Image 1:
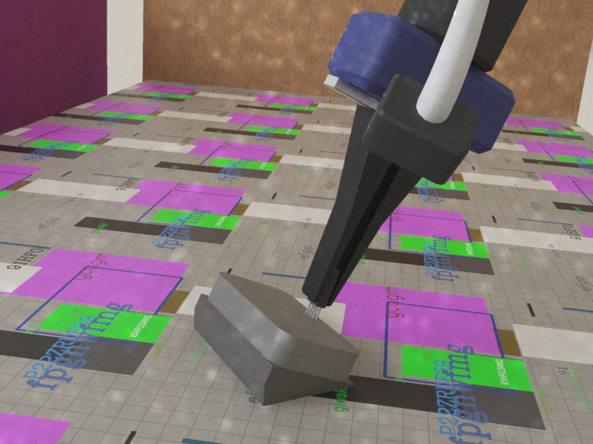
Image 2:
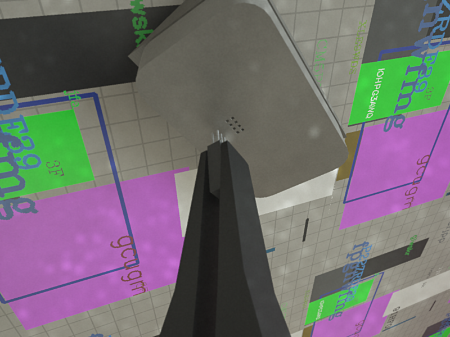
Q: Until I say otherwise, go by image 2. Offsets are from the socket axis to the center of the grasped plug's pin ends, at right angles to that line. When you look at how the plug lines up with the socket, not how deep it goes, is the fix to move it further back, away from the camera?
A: No
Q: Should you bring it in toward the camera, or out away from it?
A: In toward the camera
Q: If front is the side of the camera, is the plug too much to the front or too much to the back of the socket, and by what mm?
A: Too much to the back, 4.3 mm.
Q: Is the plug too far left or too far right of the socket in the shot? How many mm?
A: Left, 6.6 mm
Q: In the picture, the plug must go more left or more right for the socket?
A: More right
